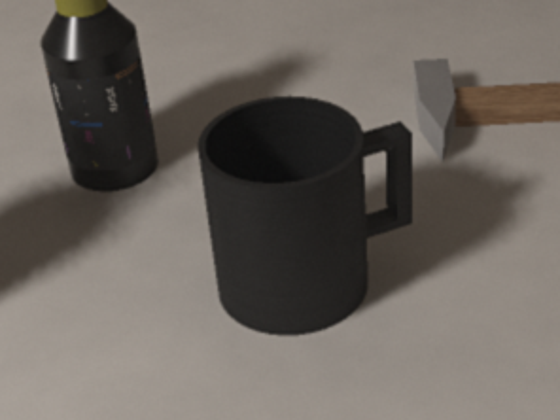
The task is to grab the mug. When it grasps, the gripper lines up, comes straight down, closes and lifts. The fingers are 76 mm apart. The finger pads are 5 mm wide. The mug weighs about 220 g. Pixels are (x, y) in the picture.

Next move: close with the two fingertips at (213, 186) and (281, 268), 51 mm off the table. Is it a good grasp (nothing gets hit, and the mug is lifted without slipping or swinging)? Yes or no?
No
